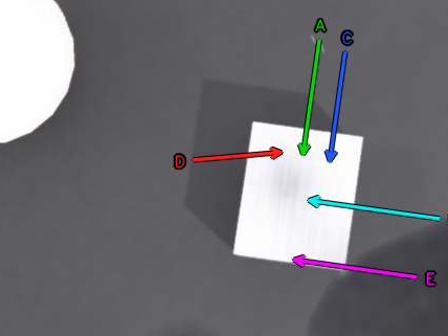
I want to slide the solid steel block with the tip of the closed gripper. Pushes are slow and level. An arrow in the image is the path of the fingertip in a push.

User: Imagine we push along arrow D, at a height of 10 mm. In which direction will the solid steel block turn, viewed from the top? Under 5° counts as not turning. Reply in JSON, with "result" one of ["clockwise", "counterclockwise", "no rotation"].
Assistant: {"result": "clockwise"}
